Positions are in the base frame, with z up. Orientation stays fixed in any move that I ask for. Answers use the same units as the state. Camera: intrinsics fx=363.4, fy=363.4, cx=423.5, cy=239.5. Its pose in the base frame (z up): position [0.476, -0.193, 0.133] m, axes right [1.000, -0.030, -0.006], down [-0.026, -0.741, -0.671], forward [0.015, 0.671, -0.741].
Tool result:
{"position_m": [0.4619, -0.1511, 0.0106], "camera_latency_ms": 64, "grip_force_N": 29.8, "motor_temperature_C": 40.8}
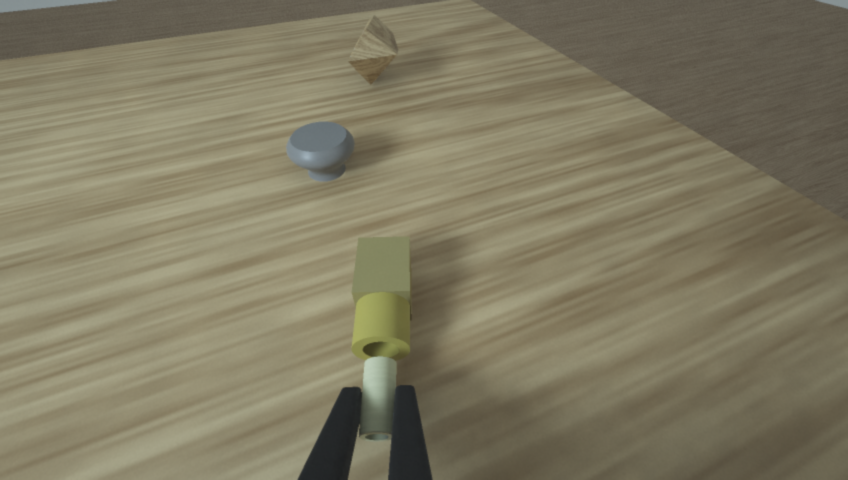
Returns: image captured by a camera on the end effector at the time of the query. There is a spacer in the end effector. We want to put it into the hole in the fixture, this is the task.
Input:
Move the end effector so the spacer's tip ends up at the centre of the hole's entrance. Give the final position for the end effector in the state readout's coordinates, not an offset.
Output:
[0.4618, -0.1462, 0.0106]
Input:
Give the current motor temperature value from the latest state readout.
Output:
40.8 C
